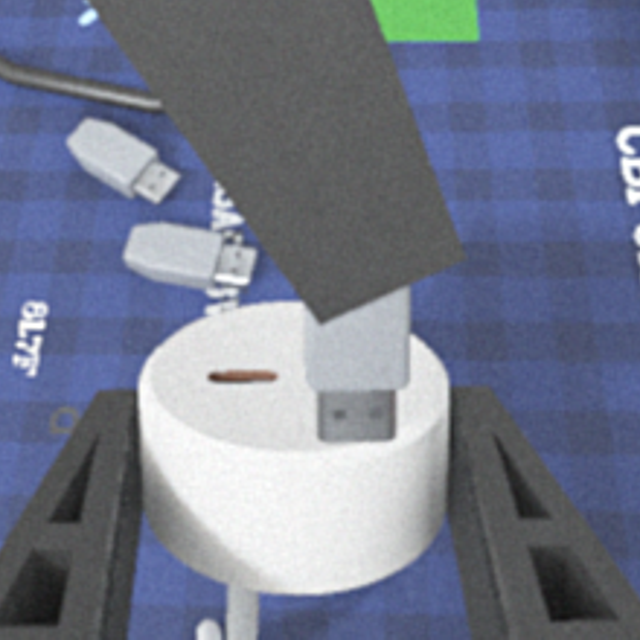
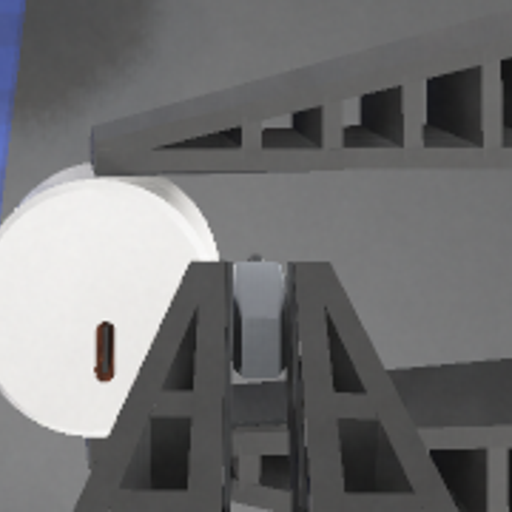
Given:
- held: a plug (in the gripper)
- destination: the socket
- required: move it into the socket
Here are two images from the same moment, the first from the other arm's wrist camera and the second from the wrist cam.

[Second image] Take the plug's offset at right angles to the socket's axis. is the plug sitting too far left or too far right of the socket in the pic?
too far right
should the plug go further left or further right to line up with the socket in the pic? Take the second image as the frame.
further left
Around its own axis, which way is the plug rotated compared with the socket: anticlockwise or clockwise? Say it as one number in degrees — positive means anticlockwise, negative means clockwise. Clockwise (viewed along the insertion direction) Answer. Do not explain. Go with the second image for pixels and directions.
0
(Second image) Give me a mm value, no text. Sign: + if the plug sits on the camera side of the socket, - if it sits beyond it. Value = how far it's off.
15.3
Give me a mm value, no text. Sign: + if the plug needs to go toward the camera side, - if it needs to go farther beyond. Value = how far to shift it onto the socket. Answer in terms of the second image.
-15.3
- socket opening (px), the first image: (242, 376)
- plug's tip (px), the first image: (356, 437)
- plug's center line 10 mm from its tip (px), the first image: (355, 346)
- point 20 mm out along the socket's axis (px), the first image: (240, 220)
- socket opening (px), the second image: (105, 352)
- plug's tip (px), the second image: (255, 282)
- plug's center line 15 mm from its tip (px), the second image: (258, 317)
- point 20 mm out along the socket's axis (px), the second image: (87, 405)
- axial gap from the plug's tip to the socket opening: 5.9 mm
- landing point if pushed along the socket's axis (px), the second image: (255, 271)
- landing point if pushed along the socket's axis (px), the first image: (356, 490)
